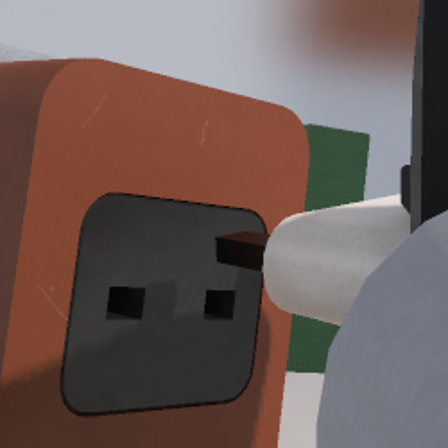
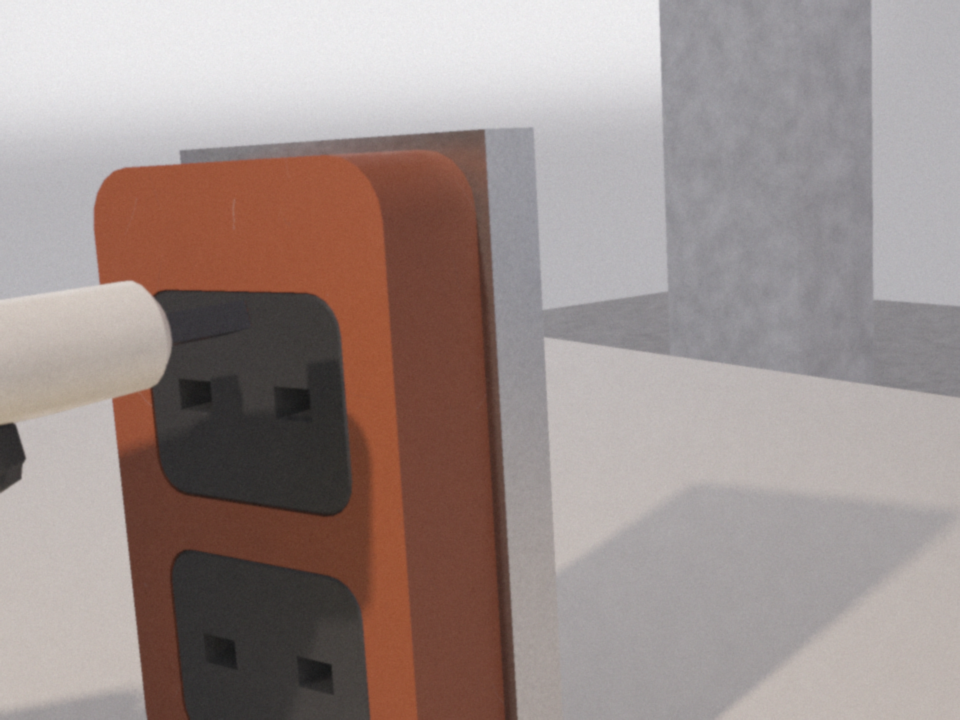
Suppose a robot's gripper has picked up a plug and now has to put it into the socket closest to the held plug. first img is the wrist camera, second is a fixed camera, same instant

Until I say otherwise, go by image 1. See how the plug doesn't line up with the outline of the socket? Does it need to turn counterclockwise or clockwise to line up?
clockwise
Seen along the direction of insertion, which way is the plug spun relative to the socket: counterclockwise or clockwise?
It's spun counterclockwise.
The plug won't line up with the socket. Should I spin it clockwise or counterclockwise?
Spin it 13° clockwise.
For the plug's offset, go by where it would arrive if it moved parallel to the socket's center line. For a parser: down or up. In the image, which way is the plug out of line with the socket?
up
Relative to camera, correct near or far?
Near
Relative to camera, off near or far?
Far
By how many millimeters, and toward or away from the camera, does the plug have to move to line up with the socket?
6.1 mm toward the camera.
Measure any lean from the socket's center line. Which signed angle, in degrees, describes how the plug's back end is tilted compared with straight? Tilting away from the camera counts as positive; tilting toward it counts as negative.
-6°
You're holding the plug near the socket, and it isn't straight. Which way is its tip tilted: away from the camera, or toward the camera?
away
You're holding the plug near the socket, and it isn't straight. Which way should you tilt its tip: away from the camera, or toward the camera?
toward
